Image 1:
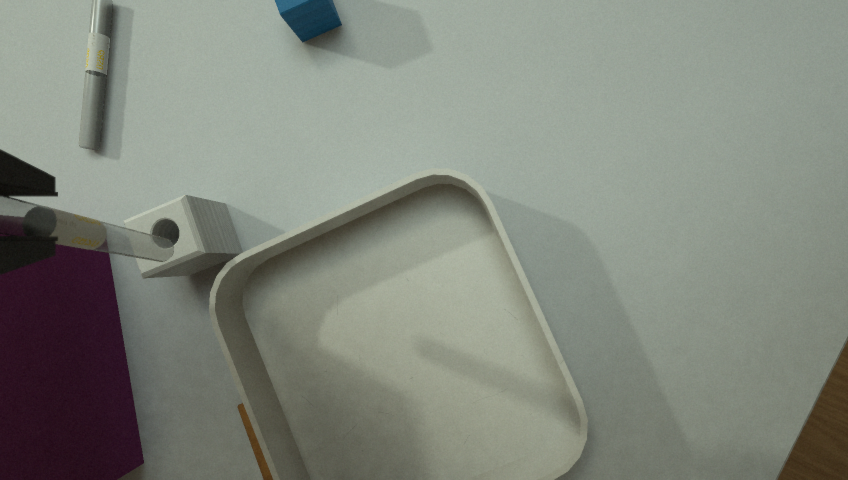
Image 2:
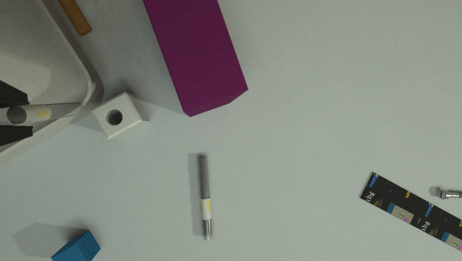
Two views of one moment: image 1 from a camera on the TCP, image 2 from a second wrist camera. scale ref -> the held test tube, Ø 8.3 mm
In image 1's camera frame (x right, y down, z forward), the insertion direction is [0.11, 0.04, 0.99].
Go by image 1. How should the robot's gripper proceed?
Swing the held test tube's back end 6° down in the image and 4° away from the camera, pivoting on its tip. Move the held test tube 6 mm up in the image and 14 mm away from the camera. Then guide it straight in.
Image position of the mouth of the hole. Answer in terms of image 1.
[164, 233]
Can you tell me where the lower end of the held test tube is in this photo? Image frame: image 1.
[163, 250]
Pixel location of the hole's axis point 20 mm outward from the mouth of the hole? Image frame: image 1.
[128, 230]
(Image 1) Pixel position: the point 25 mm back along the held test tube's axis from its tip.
[116, 239]
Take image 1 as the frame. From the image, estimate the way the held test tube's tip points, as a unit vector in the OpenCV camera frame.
[0.03, 0.14, 0.99]
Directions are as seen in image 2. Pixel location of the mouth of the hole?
[113, 117]
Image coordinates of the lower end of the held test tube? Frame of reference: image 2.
[78, 108]
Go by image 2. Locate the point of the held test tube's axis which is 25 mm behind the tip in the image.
[55, 111]
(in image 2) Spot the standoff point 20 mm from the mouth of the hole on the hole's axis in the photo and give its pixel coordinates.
[103, 116]
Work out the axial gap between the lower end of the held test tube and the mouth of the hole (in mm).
21
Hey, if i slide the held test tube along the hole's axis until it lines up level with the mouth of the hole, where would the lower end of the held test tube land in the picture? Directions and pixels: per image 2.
[92, 110]
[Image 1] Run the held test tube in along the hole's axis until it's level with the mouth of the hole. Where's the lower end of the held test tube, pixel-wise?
[198, 251]
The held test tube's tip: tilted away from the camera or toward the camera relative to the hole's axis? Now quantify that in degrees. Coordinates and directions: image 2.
3° toward
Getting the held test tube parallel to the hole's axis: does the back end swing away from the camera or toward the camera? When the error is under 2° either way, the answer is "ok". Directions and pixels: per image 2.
Toward
